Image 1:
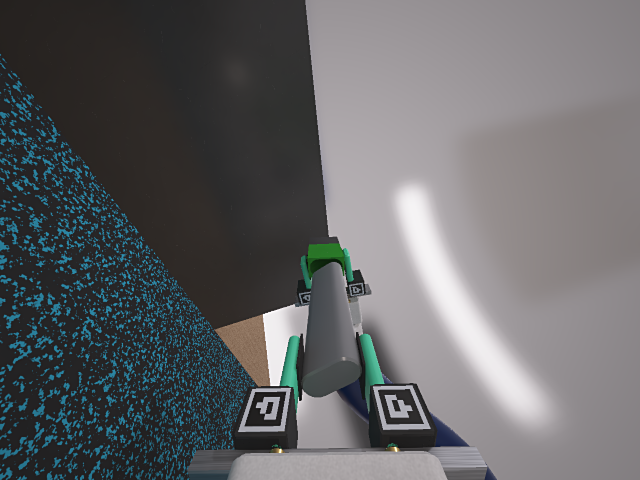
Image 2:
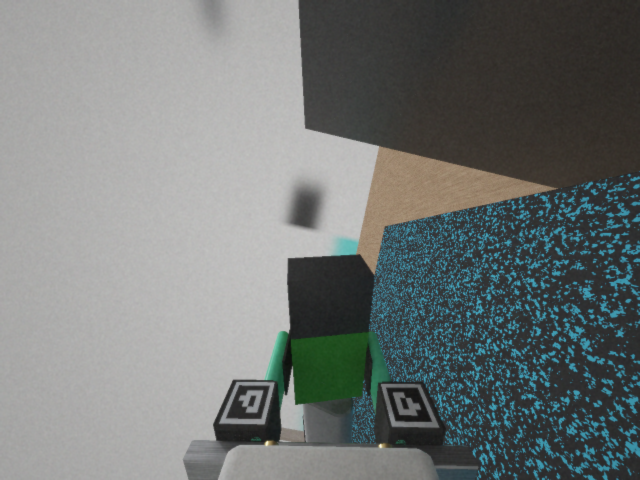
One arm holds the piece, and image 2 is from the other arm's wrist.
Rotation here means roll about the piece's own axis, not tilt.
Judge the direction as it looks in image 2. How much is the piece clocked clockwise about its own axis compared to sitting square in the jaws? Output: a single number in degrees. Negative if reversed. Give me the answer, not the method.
31
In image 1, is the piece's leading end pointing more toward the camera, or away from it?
away
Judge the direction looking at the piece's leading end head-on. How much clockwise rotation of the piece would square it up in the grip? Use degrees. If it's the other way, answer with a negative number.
-31
